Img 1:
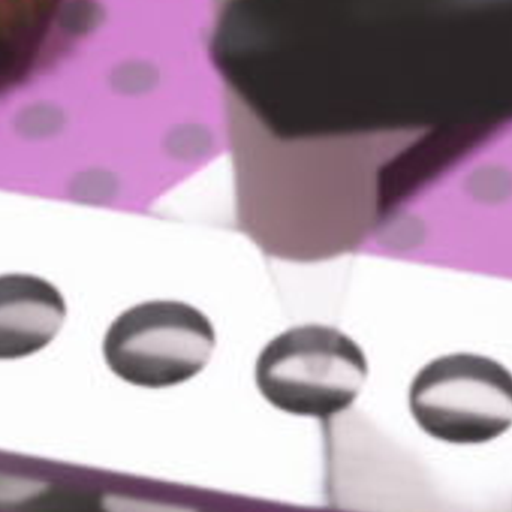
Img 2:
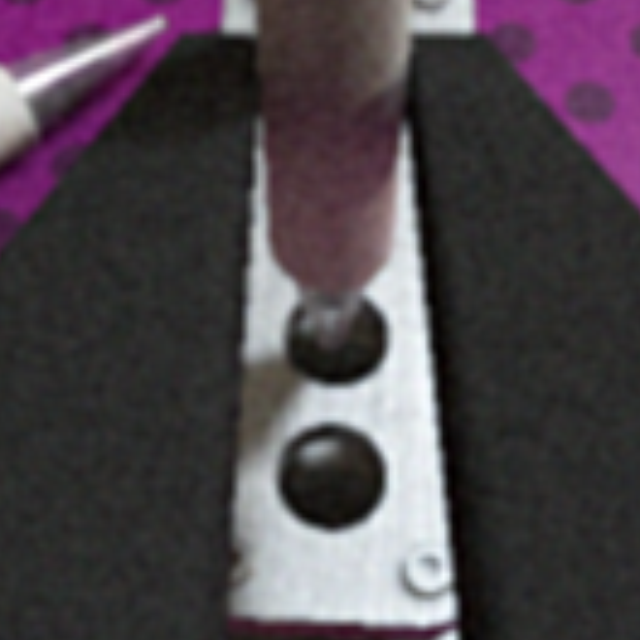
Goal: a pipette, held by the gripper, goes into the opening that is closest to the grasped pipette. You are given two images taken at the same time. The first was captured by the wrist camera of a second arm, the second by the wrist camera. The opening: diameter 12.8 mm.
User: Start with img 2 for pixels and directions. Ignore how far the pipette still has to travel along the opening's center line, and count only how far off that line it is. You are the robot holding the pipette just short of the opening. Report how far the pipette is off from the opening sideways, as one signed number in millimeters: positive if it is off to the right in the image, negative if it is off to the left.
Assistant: -0.7 mm
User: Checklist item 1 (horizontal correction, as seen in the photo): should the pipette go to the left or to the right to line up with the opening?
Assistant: Right
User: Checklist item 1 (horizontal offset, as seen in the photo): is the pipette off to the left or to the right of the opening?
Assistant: Left
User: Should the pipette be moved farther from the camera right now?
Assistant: Yes
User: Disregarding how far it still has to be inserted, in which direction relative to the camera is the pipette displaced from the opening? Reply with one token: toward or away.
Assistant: toward
